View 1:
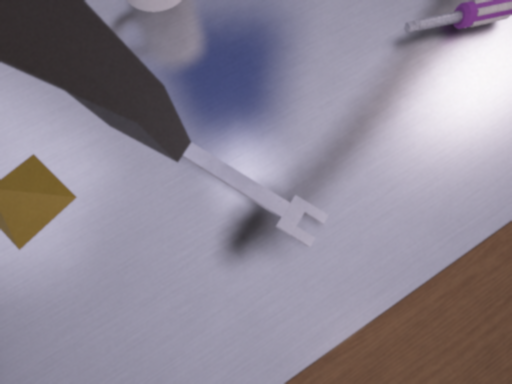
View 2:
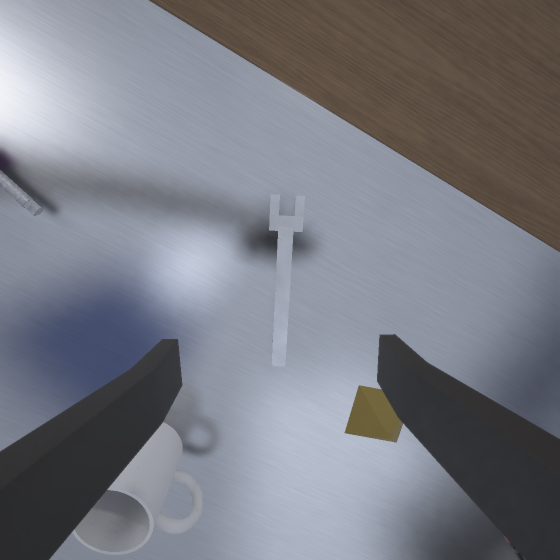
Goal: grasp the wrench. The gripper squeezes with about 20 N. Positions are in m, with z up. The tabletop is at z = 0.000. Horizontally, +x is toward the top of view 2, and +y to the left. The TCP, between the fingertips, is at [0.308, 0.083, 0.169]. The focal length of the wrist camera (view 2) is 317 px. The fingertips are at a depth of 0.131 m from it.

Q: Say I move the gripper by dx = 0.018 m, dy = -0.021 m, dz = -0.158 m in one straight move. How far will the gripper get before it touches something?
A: All the way

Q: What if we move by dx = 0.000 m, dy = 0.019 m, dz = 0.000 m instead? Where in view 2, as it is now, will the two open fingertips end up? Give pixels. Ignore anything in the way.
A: [133, 362] and [331, 358]

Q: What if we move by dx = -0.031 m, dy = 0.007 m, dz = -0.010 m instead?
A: [175, 412] and [351, 408]

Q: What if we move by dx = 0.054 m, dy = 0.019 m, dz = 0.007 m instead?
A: [108, 231] and [341, 226]

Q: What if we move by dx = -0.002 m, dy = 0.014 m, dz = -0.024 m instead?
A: [166, 343] and [333, 339]

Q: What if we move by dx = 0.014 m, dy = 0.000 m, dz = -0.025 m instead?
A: [193, 310] and [364, 307]

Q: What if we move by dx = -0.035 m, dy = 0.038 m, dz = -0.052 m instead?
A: [146, 375] and [284, 372]
